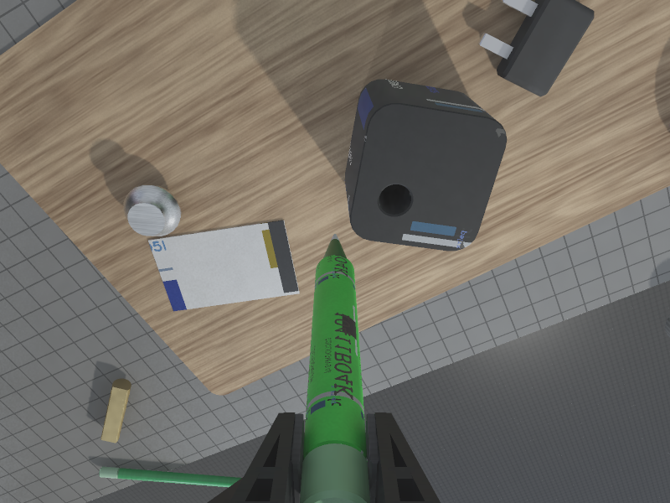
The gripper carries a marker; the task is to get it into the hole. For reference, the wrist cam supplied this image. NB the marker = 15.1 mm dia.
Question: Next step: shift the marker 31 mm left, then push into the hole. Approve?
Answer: Not yet. That move goes the wrong way. Swing the marker's back end 2.0 deg away from the camera, pivoting on its leading end. Move the marker 31 mm right. Then slide it straight in.
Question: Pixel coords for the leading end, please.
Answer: [335, 235]
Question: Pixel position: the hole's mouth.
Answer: [395, 200]
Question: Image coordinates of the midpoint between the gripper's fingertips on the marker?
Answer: [335, 437]
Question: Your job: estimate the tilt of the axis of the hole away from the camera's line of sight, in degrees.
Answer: 24.0
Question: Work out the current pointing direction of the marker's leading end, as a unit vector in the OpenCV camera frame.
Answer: [0.00, -0.44, 0.90]
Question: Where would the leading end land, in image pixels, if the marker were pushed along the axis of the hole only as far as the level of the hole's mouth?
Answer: [333, 212]
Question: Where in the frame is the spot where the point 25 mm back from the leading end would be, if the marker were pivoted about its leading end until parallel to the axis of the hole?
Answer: [336, 262]
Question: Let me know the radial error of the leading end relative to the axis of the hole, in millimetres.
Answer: 31
